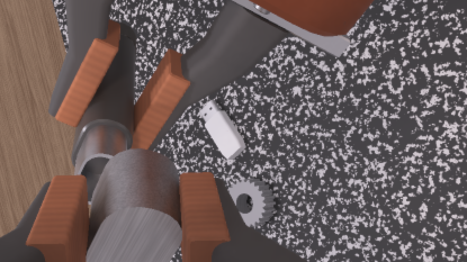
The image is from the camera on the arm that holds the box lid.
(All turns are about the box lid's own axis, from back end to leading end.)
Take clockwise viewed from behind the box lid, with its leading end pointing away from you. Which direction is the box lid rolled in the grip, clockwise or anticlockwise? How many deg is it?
clockwise, 23 degrees
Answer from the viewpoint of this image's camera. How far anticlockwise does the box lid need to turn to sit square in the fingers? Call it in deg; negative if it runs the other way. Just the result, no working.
23
